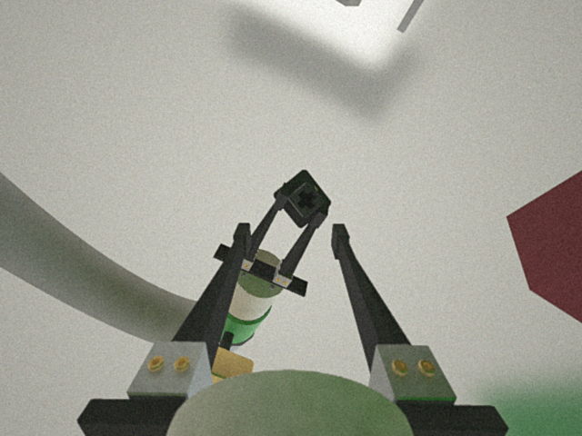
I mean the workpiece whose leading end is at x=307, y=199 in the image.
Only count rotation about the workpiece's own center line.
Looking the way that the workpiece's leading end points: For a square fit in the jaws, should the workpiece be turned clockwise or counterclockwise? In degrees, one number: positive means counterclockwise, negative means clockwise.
-26
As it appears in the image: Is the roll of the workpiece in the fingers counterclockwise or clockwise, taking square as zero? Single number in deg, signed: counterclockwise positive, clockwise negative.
-26
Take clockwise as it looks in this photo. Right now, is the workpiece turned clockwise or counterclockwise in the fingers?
Clockwise
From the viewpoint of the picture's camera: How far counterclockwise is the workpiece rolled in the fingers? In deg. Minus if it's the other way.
-26
